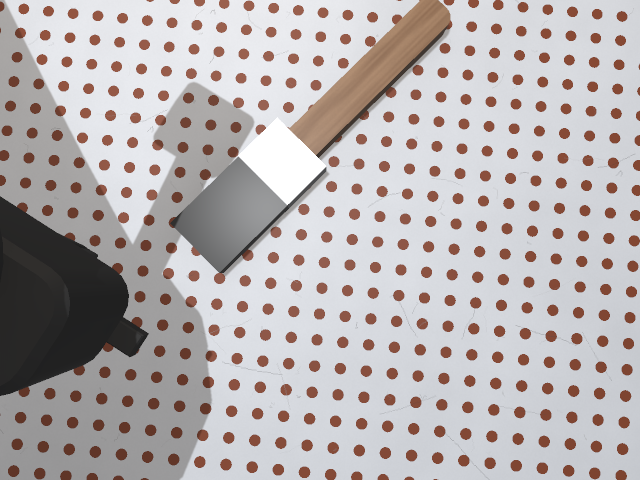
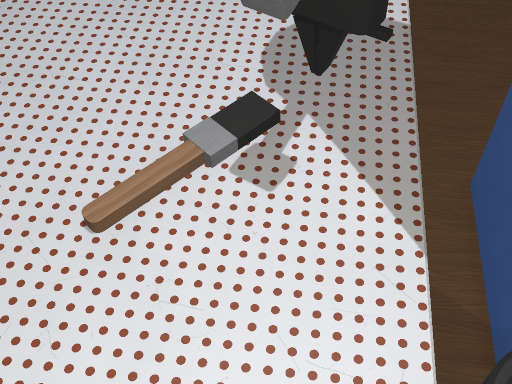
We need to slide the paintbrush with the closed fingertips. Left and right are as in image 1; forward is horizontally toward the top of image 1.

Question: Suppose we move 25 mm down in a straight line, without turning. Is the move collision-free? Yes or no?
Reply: Yes
